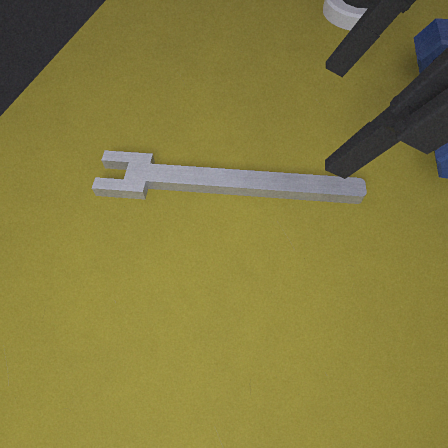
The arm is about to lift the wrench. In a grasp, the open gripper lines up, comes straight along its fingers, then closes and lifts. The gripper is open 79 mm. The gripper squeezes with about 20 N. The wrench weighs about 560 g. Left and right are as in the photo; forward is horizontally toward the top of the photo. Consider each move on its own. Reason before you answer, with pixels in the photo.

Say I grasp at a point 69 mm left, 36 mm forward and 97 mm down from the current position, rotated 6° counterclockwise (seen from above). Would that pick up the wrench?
Open fingertips: (221, 206) and (225, 136)
Their height above the table: 23 mm
Way in: clear.
Between the pads: nothing. They close 9 mm short of it.
Answer: No

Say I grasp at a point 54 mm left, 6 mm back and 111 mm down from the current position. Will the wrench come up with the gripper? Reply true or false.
Open fingertips: (235, 258) and (246, 181)
Their height above the table: 9 mm
Way in: a finger hits the wrench at (256, 179).
Answer: false

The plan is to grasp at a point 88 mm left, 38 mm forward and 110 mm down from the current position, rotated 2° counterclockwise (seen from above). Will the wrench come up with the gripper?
Open fingertips: (198, 213) and (209, 145)
Their height above the table: 10 mm
Way in: clear.
The fingers overlap it by 5 mm from their tips.
Width at the pads: 20 mm
Once gripped, the pads press on it head-on.
Weight: about 560 g
Center of mass: (217, 180)
The pads can hold that.
Answer: Yes.

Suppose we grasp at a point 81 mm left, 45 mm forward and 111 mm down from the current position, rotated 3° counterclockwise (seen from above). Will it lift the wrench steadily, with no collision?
Open fingertips: (206, 206) and (215, 140)
Their height above the table: 9 mm
Way in: clear.
The fingers overlap it by 6 mm from their tips.
Width at the pads: 20 mm
Once gripped, the pads press on it head-on.
Weight: about 560 g
Center of mass: (217, 180)
The pads can hold that.
Answer: Yes.

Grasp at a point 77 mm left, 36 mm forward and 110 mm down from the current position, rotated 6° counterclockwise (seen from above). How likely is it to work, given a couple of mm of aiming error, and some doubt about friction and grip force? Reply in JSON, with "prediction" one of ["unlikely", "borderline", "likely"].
Open fingertips: (212, 215) and (217, 146)
Their height above the table: 10 mm
Way in: clear.
The fingers overlap it by 6 mm from their tips.
Width at the pads: 20 mm
Once gripped, the pads press on it about 5° from head-on.
Weight: about 560 g
Center of mass: (217, 180)
The pads can hold that.
Answer: {"prediction": "likely"}

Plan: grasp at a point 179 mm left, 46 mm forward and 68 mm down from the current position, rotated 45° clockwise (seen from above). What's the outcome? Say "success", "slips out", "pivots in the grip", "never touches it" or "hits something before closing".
Open fingertips: (50, 161) and (135, 119)
Their height above the table: 52 mm
Way in: clear.
Between the pads: nothing. They close 41 mm short of it.
Answer: never touches it
